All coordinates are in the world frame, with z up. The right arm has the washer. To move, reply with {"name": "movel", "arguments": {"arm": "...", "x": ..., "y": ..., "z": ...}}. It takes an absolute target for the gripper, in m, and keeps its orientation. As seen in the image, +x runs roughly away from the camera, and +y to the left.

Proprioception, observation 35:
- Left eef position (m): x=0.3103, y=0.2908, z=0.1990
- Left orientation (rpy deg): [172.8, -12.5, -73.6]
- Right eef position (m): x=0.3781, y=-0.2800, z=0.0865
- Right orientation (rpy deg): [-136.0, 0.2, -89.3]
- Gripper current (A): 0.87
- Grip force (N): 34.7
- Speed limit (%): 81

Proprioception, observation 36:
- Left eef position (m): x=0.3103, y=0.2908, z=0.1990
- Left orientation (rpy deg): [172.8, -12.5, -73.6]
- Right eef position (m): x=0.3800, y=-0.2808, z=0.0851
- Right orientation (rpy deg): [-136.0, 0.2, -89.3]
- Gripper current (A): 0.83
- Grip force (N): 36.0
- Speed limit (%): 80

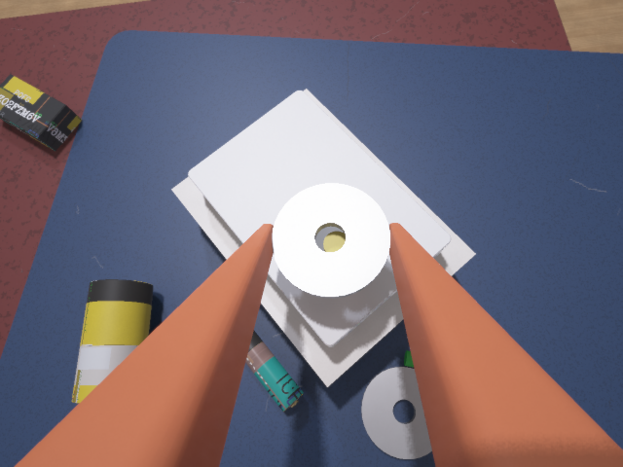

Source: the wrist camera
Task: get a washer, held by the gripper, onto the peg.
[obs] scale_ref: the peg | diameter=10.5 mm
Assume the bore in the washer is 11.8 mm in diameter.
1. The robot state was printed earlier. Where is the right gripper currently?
x=0.3800, y=-0.2808, z=0.0851
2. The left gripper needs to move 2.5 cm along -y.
{"name": "movel", "arguments": {"arm": "left", "x": 0.3103, "y": 0.2658, "z": 0.1990}}
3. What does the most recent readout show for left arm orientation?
[172.8, -12.5, -73.6]
